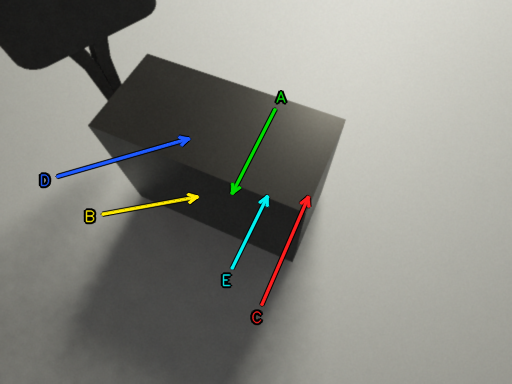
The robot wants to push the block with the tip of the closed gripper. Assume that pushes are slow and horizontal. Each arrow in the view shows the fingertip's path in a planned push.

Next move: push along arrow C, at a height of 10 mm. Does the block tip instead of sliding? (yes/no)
no
